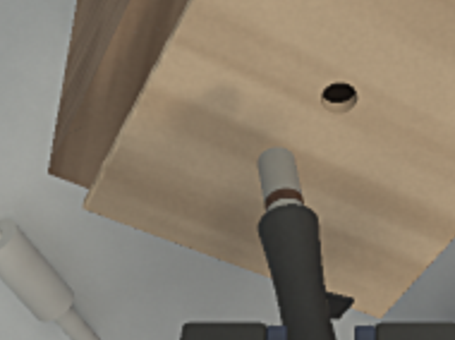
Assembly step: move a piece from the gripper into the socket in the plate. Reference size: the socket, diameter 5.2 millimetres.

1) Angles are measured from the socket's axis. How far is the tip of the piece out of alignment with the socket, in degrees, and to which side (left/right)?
5.9 degrees, left

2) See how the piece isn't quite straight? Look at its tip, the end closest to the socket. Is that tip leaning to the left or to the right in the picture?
Left

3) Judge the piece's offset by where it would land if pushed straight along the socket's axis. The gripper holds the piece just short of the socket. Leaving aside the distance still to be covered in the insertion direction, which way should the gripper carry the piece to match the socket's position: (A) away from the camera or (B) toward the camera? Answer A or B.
A

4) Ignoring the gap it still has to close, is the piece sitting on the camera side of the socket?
Yes

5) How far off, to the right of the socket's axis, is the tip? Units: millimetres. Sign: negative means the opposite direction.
-9.0

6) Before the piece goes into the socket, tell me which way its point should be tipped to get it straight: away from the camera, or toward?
Away

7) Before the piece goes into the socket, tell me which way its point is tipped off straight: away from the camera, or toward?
Toward
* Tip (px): (275, 160)
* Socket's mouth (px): (339, 98)
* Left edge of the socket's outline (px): (320, 99)
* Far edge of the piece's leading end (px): (277, 174)
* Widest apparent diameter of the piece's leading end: 38 px
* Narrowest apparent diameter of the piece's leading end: 28 px
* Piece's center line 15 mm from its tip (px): (292, 250)
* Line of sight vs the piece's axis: 44.7°
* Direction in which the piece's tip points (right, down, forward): [-0.16, -0.83, 0.53]
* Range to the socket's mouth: 15.0 cm
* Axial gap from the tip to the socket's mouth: 17.8 mm
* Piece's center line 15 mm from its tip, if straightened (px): (278, 243)
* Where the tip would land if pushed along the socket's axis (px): (272, 75)
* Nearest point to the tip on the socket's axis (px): (347, 182)
